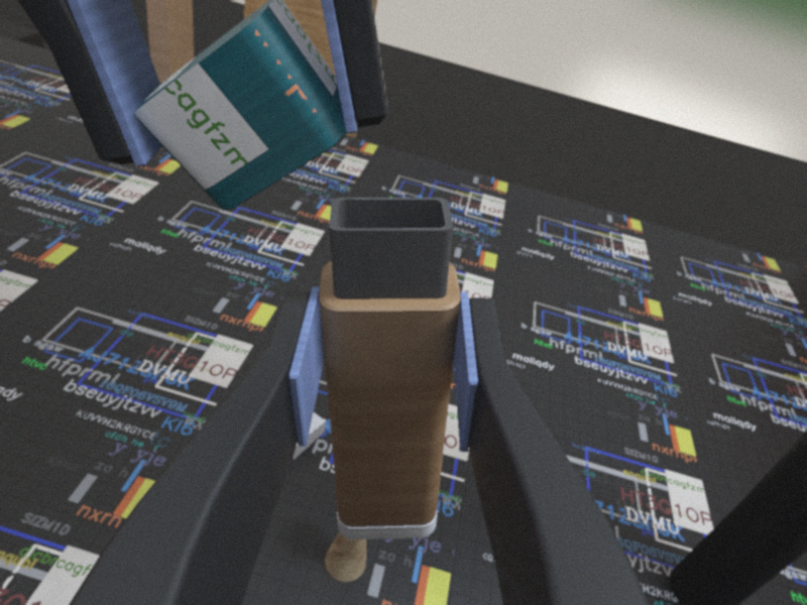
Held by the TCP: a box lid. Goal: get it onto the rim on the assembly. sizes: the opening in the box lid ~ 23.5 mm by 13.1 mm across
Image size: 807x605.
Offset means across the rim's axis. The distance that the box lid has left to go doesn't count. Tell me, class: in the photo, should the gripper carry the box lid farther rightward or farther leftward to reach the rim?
It should carry it farther rightward.

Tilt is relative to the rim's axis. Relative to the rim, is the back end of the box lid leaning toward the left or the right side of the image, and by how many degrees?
Toward the left side, 33.6 degrees

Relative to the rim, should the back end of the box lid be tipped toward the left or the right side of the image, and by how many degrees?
Toward the right side, 33.6 degrees

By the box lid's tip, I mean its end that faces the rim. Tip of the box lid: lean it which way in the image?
Left

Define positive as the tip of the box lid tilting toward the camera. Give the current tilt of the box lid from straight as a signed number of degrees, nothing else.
5.1

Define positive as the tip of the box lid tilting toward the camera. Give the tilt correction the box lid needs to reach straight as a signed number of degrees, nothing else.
-5.1
